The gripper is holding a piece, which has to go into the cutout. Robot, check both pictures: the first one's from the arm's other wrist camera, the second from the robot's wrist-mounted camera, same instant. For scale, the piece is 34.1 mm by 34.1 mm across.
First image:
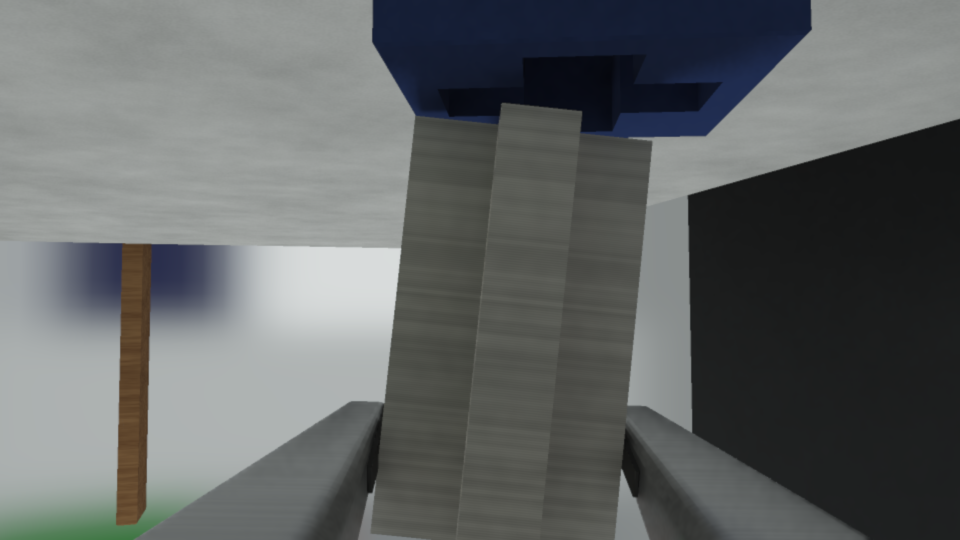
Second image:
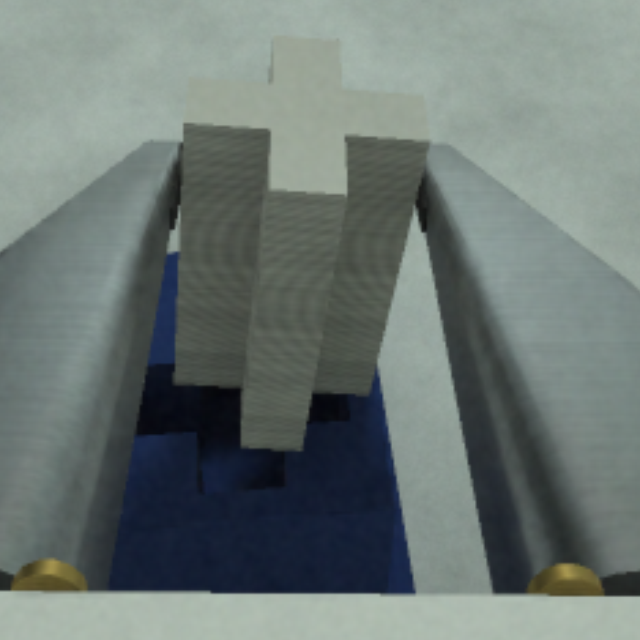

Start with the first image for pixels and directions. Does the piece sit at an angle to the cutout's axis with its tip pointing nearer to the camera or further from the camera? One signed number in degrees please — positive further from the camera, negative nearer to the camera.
0
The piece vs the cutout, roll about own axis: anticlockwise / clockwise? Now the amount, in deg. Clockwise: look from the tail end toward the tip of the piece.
Clockwise, 5°
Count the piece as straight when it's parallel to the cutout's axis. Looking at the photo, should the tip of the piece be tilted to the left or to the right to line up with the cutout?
To the left.
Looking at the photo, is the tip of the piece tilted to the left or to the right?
To the right.
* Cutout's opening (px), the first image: (575, 100)
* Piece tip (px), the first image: (531, 136)
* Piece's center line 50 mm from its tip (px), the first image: (497, 472)
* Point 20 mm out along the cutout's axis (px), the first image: (576, 236)
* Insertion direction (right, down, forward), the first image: [0.00, -1.00, 0.05]
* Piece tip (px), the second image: (272, 365)
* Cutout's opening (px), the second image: (237, 392)
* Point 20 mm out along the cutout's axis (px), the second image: (232, 322)
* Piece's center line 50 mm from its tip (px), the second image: (301, 156)
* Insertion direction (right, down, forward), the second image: [0.01, 0.73, 0.68]
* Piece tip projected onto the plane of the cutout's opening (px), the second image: (273, 381)
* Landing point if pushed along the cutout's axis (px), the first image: (531, 105)
